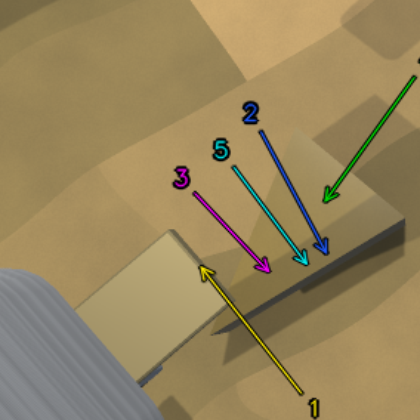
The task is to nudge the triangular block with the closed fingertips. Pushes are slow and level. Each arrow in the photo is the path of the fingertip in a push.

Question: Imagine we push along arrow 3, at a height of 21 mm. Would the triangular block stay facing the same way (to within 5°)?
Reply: No
